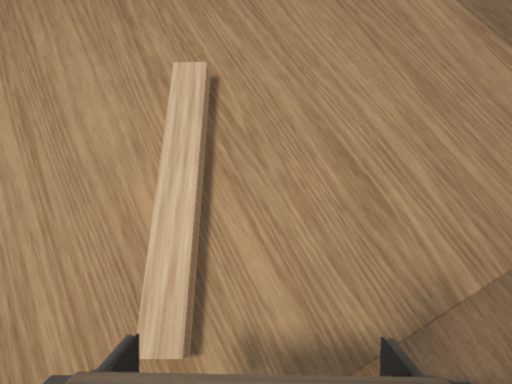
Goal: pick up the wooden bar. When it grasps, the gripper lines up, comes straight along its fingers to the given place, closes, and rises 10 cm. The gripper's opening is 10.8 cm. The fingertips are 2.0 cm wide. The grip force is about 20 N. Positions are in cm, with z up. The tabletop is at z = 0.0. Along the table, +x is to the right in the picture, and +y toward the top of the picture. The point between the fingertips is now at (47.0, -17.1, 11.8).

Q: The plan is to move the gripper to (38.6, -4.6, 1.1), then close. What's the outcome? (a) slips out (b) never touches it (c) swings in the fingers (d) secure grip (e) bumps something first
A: d
